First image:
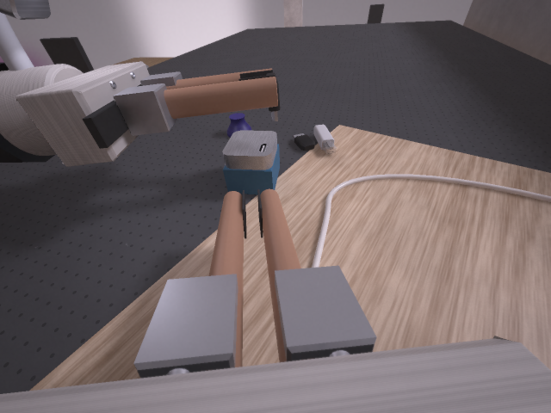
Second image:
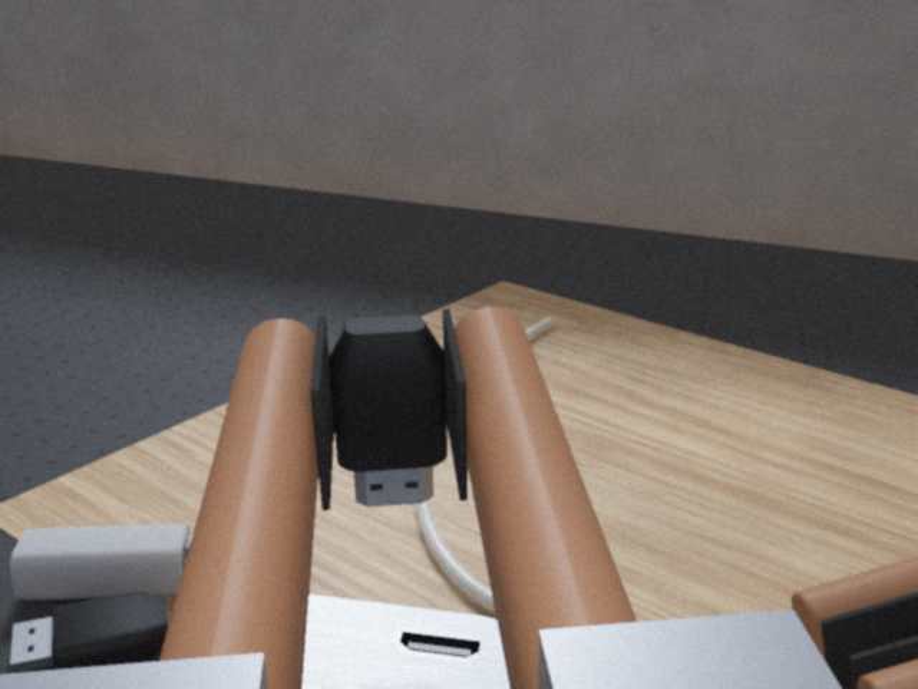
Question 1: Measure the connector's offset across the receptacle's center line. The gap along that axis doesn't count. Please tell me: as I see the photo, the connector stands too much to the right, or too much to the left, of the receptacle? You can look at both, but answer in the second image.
Too much to the left
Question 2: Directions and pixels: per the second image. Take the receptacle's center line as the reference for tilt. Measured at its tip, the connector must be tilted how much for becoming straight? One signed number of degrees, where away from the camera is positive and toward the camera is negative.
-2°
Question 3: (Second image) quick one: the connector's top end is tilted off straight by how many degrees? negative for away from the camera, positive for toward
+2°
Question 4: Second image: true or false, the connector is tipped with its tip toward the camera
false
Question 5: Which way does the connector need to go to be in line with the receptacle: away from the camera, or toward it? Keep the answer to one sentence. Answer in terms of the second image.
It needs to go toward the camera.
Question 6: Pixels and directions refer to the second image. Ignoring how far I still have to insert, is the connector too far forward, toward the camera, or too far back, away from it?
It's too far back.
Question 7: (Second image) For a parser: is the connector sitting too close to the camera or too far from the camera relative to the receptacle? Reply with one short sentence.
It is too far from the camera.
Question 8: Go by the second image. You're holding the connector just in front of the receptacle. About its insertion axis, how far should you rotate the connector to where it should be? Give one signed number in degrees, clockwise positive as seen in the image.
+13°
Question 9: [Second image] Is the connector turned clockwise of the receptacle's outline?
No.
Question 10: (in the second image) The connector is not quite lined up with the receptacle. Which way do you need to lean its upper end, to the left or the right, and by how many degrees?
To the right, 4°
